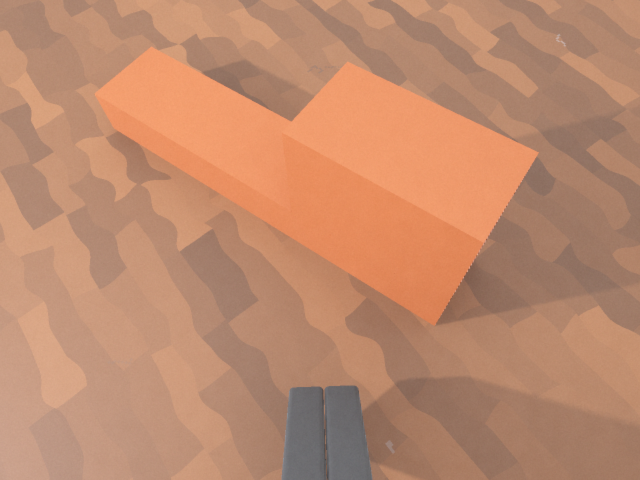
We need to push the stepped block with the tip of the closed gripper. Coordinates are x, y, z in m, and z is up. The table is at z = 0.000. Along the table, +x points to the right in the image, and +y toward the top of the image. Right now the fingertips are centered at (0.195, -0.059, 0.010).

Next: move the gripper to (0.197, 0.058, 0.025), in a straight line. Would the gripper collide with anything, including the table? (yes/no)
yes

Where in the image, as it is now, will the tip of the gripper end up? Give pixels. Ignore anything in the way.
(330, 44)
